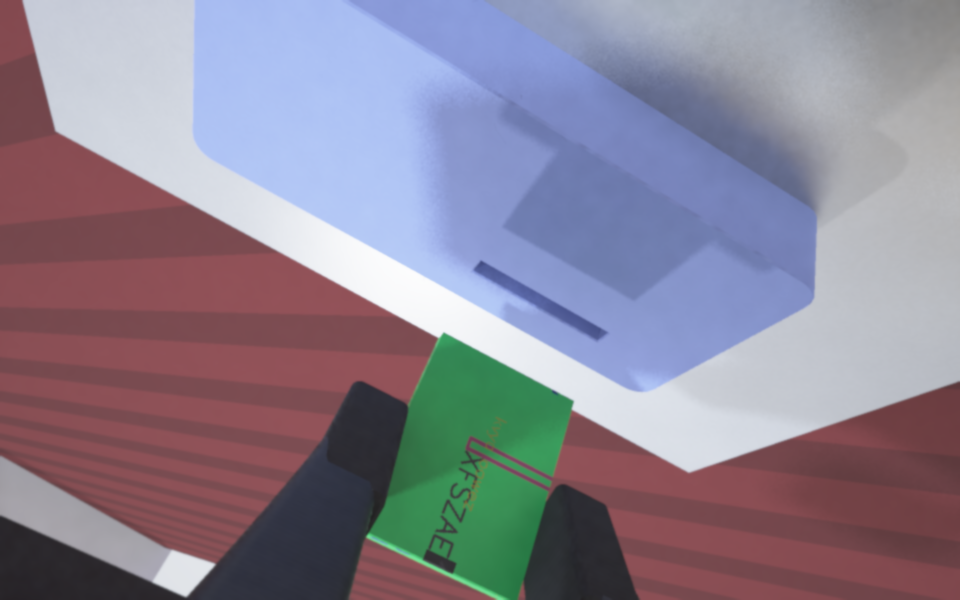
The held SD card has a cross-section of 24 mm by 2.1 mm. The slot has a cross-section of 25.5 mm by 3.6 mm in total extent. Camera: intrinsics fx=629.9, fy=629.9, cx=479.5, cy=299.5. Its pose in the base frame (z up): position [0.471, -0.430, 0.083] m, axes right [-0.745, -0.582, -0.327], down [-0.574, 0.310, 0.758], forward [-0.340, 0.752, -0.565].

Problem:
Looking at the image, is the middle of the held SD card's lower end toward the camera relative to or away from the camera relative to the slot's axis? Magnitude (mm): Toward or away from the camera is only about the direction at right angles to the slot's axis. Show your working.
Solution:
Leading end at (507, 368), slot at (540, 302)
Gap along the axis ≈ 14.2 mm
Pushed straight in, it lands at (532, 301)
Its miss has a component of 1.5 px away from the camera
Scale that way ≈ 3.42 px/mm
Offset = 1.5 / 3.42 = 0.4 mm
Answer: Away, 0.4 mm

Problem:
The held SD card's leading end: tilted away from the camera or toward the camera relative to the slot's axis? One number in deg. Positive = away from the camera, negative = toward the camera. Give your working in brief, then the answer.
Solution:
Leading end at (507, 368)
30 mm back along its center line: (439, 552)
If it were straight, that would be at (439, 552)
The difference has a component of 0.0 px toward the camera
At about 1.8 px/mm, that's 0.0 / 1.8 = 0.0 mm
Its tail end leans asin(0.0 / 30) = 0° that way
Answer: 0

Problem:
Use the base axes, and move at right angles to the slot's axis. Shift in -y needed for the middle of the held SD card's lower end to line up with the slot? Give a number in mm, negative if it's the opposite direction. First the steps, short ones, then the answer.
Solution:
Move right ≈ 1.4 mm, along [-0.86, -0.50, 0.00]
Move away from the camera ≈ -0.4 mm, along [-0.50, 0.86, 0.00]
y: 1.4 × -0.5 + -0.4 × 0.86 = -1.0 mm
Answer: 1.0

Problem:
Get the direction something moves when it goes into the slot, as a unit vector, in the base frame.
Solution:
[0.00, 0.00, -1.00]

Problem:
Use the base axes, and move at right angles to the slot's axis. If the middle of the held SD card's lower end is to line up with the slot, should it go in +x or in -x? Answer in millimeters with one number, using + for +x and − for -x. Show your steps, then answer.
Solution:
Move right ≈ 1.4 mm, along [-0.86, -0.50, 0.00]
Move away from the camera ≈ -0.4 mm, along [-0.50, 0.86, 0.00]
x: 1.4 × -0.86 + -0.4 × -0.5 = -1.0 mm
Answer: -1.0

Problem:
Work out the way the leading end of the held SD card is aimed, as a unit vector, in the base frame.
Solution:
[0.00, 0.00, -1.00]

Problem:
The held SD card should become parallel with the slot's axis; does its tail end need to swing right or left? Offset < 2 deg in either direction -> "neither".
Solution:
neither

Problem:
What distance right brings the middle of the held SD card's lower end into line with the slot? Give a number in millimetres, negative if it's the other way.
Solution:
1.4

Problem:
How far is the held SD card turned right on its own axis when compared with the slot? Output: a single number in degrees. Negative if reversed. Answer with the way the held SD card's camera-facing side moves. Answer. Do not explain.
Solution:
-1
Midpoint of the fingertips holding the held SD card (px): (466, 476)
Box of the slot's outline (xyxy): [472, 261, 608, 341]
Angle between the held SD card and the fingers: 42 deg
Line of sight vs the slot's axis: 54 deg
